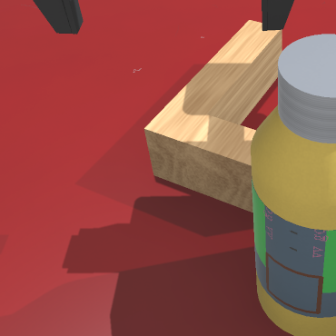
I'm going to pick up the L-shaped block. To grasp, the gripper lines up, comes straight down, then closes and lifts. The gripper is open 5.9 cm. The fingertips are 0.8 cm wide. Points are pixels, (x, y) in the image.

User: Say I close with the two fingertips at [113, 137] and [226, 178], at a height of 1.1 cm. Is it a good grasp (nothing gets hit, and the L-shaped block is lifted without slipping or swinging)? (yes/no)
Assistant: no
